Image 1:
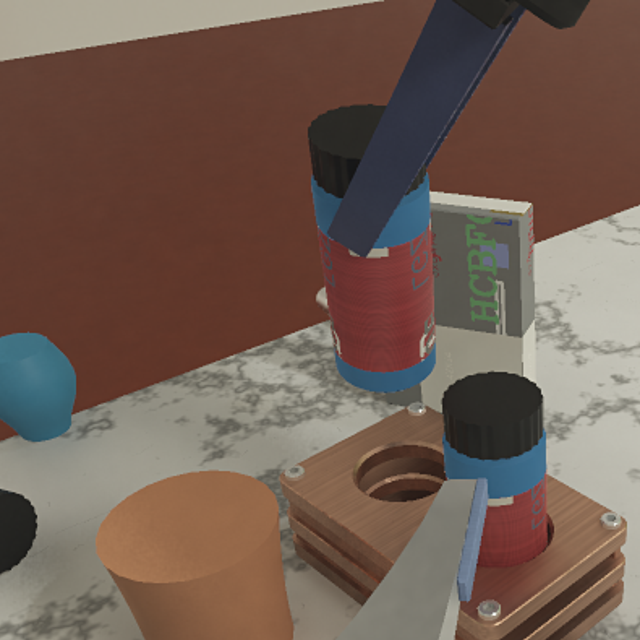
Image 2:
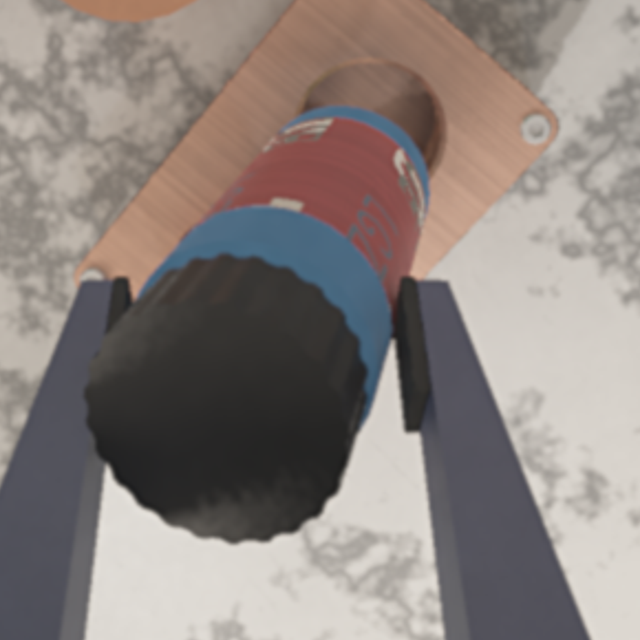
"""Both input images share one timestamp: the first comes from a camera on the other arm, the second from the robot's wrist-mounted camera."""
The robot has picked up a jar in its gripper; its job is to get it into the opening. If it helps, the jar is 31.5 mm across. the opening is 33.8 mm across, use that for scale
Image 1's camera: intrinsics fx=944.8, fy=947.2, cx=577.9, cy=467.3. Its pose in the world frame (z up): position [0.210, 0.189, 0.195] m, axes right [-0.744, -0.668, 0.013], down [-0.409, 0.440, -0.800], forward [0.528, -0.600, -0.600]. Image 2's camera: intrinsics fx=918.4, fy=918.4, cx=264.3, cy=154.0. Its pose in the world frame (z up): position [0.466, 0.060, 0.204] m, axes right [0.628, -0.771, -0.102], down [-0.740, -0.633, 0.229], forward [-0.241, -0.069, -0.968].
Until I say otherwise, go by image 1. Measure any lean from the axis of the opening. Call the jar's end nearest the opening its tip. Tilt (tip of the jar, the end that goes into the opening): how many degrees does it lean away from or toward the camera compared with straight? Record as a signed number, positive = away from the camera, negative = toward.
10°
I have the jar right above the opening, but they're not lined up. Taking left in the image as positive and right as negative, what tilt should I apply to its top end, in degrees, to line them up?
2°
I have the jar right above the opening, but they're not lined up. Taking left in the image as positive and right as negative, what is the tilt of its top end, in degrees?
-2°
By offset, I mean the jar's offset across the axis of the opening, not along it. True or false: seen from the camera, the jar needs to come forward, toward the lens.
False
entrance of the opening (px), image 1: (404, 470)
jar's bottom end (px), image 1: (386, 364)
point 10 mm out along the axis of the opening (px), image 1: (401, 447)
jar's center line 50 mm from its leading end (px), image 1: (374, 228)
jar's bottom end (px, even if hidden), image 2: (345, 185)
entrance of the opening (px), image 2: (369, 134)
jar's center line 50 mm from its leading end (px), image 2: (279, 304)
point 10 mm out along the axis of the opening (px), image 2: (369, 144)
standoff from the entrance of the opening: 46.2 mm
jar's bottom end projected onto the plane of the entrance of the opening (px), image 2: (348, 133)
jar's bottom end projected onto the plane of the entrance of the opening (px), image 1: (401, 478)
